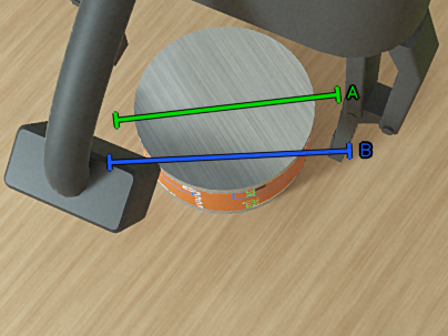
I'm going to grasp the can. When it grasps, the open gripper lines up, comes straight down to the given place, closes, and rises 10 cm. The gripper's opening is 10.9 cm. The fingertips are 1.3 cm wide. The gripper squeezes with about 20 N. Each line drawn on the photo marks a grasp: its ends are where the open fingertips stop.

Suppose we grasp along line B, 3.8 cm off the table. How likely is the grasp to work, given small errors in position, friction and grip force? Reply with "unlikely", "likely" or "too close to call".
unlikely
